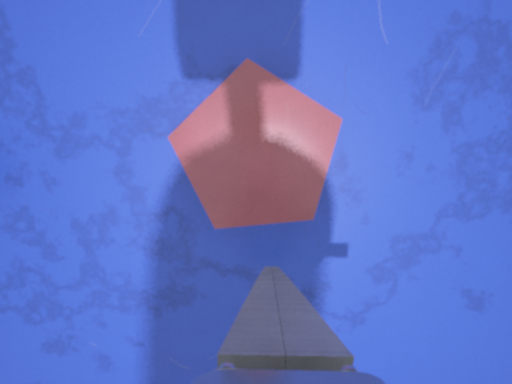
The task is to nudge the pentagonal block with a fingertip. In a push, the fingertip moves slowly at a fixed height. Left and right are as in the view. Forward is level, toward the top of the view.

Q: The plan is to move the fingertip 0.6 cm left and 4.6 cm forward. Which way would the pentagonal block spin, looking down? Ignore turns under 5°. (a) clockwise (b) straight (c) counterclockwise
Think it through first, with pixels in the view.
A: The push goes from (271, 272) to (260, 196).
In the view, it goes mostly up.
The center of mass is at (257, 155).
The push's line passes through the center of mass.
Pushing up, through the center of mass, slides it with almost no turn.
Answer: b

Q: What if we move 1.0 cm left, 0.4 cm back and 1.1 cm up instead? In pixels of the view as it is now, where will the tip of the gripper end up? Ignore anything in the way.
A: (254, 290)

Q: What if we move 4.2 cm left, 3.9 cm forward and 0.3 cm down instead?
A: (196, 206)

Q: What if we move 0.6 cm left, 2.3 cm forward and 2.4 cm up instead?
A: (261, 256)

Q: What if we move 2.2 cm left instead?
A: (232, 272)
